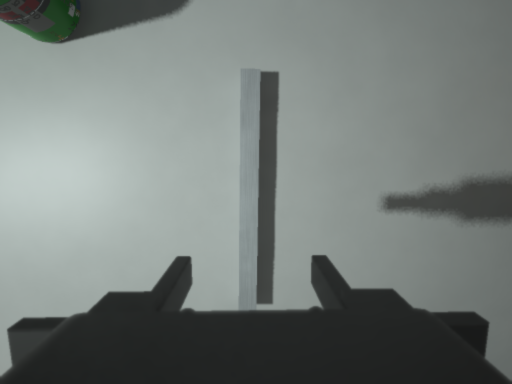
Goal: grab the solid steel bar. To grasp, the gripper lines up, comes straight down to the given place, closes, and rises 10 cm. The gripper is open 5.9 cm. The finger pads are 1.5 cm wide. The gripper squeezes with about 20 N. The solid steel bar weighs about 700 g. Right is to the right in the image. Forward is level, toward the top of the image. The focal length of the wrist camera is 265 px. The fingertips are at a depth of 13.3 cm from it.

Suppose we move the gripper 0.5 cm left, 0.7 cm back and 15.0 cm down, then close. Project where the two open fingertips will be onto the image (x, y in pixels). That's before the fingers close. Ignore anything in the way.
(218, 216) and (274, 216)

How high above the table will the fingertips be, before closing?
0.7 cm

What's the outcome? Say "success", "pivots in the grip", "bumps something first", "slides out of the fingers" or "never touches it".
success
